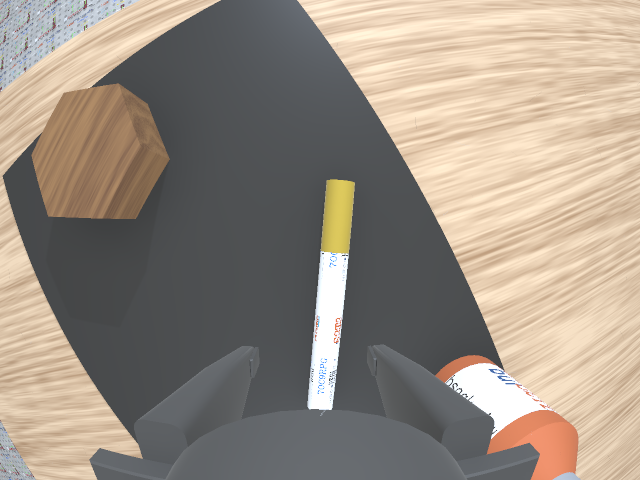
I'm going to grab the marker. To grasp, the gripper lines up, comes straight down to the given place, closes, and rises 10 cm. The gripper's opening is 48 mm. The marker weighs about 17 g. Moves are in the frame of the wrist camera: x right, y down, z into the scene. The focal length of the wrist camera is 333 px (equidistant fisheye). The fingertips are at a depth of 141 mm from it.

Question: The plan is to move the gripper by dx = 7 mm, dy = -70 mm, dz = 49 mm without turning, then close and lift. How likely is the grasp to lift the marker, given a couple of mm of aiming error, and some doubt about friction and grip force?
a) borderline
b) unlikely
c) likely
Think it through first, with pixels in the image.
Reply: Open fingertips: (285, 206) and (368, 206)
Their height above the table: 6 mm
Way in: clear.
The fingers overlap it by 10 mm from their tips.
Width at the pads: 15 mm
Once gripped, the pads press on it head-on.
Weight: about 17 g
Center of mass: (330, 302), 56 mm horizontally from the middle of where it's gripped
The pads can hold that.
Answer: c
